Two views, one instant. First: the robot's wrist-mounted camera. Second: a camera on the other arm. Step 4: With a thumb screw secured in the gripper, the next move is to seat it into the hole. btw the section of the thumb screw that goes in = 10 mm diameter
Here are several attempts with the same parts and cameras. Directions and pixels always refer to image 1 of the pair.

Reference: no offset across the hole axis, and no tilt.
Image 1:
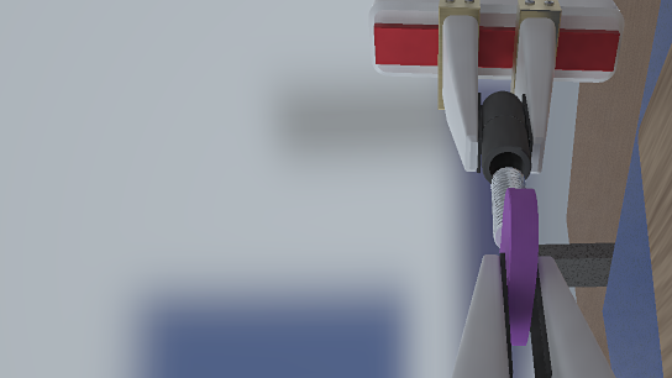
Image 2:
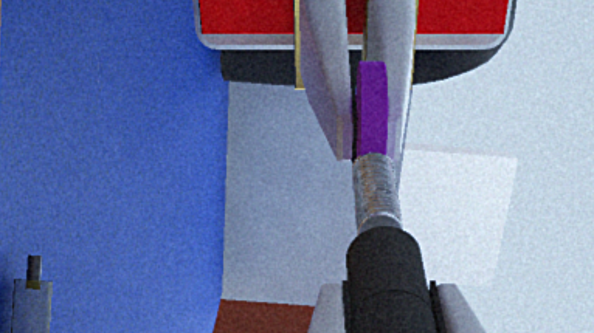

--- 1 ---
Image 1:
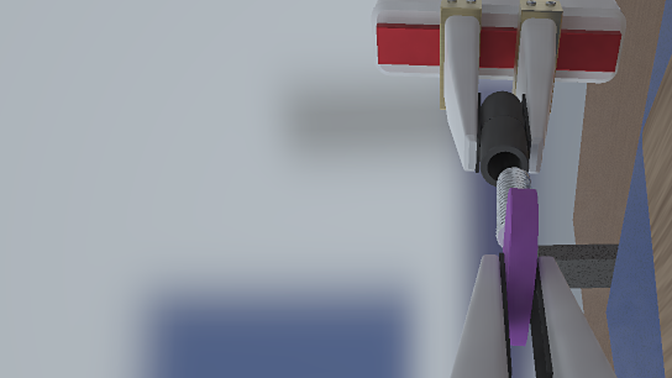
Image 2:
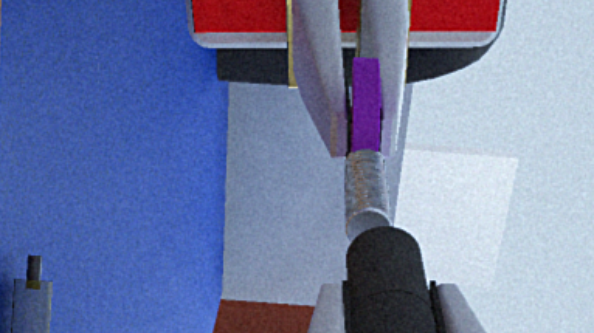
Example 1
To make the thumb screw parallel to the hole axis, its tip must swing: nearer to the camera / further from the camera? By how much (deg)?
0°
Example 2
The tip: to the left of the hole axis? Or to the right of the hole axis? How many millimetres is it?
2.5 mm right
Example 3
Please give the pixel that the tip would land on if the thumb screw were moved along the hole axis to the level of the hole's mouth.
[512, 166]
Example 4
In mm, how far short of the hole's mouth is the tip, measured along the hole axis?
9.2 mm

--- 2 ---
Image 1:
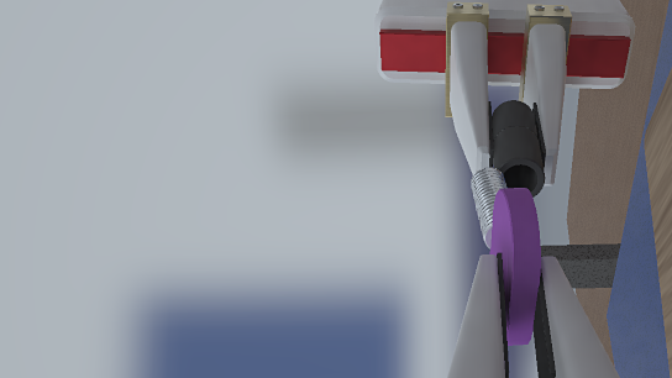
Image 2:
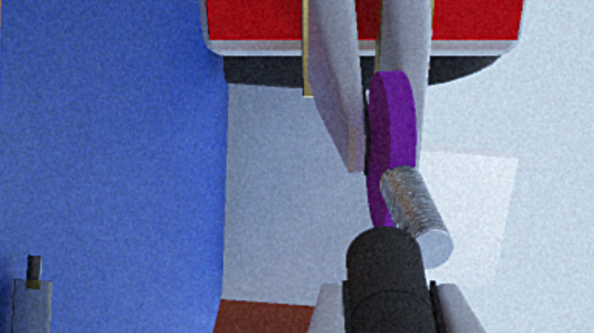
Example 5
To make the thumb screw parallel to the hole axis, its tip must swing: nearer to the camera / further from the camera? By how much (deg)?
1° further
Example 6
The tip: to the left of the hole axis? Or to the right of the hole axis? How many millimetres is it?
9.4 mm left
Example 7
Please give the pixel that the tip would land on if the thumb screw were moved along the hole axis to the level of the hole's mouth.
[487, 178]
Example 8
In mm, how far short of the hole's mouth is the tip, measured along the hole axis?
1.6 mm
